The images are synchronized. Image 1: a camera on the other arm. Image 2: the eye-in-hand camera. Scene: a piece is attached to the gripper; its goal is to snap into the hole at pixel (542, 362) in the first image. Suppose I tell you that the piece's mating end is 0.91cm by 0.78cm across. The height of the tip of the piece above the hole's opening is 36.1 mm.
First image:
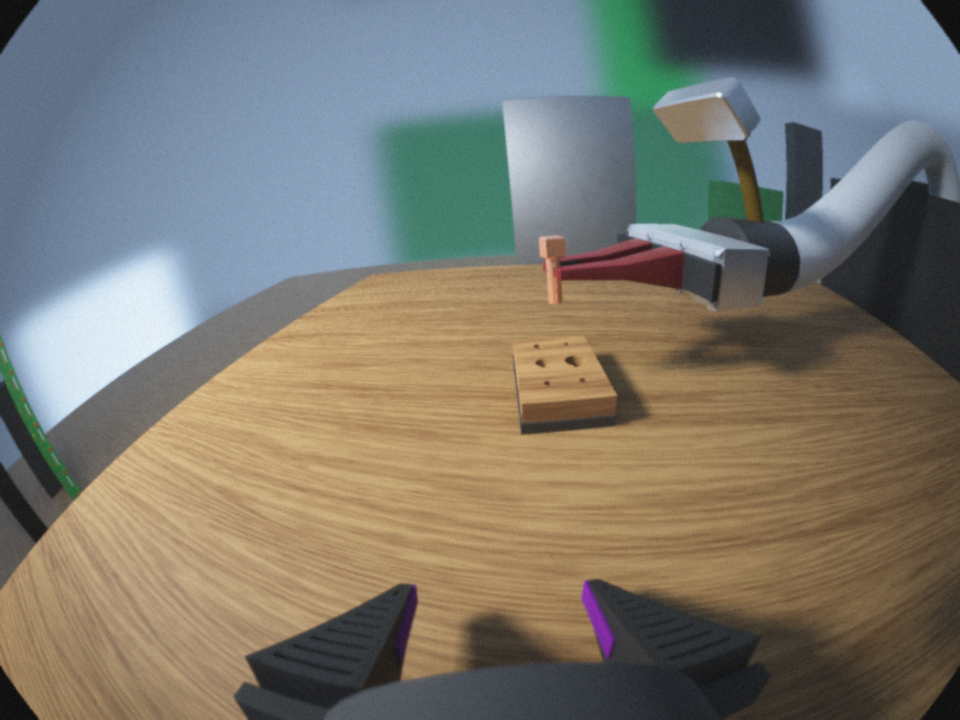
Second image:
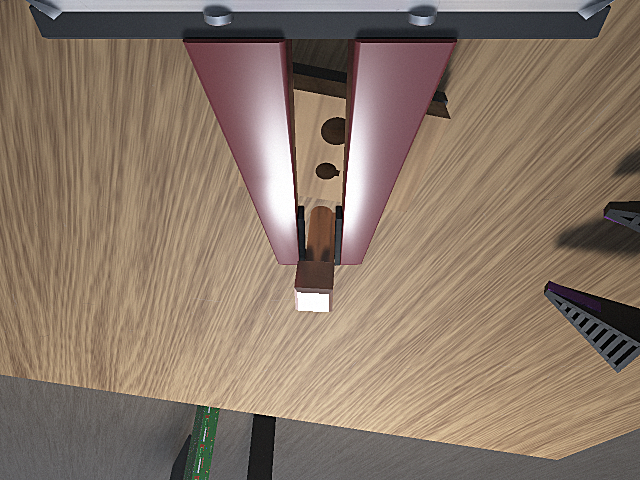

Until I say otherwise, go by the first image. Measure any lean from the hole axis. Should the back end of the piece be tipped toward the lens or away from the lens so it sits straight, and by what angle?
Toward the lens, 3.5°
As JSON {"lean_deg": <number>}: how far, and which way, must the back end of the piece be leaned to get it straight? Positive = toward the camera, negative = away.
{"lean_deg": 3.5}
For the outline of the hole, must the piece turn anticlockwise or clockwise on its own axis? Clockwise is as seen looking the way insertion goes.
Clockwise
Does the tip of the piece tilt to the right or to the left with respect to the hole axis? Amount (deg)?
Right, 1.6°
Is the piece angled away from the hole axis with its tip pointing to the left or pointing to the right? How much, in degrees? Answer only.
Right, 1.6°
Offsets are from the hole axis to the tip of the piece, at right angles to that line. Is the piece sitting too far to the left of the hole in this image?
No
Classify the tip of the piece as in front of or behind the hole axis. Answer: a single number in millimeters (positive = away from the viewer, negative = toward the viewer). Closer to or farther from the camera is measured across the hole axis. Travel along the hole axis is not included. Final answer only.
5.0
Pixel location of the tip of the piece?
[555, 301]
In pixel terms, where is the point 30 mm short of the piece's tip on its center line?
[552, 249]
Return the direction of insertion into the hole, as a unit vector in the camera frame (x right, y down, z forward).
[0.10, 0.88, 0.46]
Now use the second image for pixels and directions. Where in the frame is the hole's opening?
[326, 171]
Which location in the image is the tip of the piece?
[321, 214]
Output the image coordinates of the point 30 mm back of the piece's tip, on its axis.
[315, 283]
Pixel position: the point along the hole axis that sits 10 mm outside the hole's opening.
[326, 186]
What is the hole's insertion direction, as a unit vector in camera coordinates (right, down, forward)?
[0.00, -0.73, 0.68]
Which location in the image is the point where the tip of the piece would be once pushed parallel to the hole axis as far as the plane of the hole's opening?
[321, 152]
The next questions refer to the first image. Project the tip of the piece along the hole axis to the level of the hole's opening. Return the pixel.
[556, 358]
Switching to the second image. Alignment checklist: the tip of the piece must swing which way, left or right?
left
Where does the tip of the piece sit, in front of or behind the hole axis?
In front
